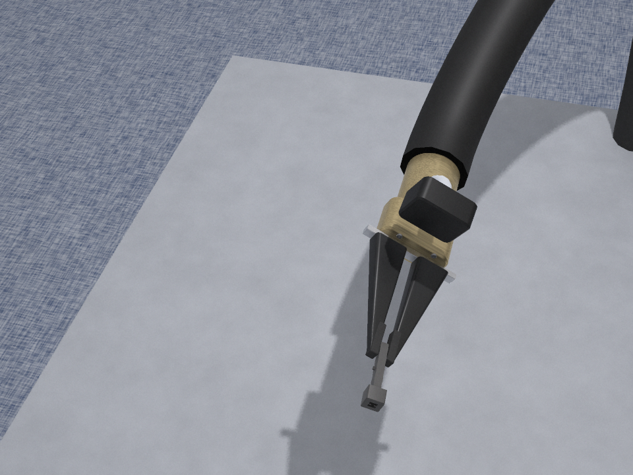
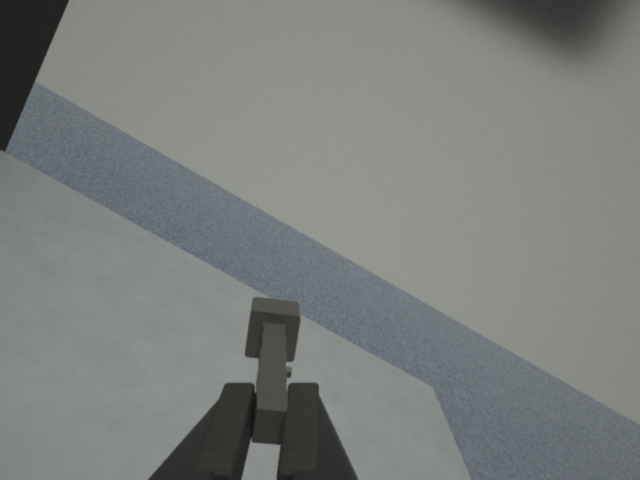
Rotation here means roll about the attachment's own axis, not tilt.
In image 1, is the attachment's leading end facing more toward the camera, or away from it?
toward
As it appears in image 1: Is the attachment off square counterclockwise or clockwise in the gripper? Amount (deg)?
counterclockwise, 9°
